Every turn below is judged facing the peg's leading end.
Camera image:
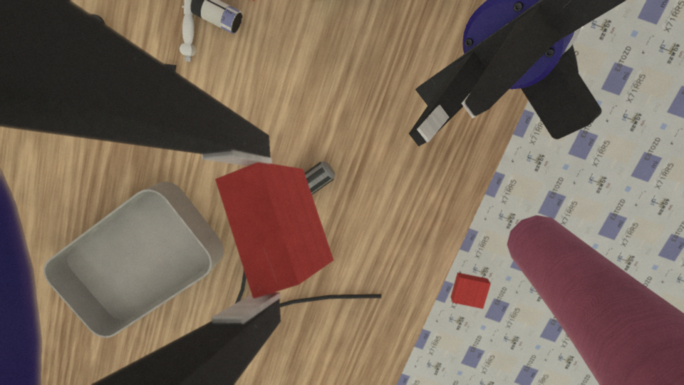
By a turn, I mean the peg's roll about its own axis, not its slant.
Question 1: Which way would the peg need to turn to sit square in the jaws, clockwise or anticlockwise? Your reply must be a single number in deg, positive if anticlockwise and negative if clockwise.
+15
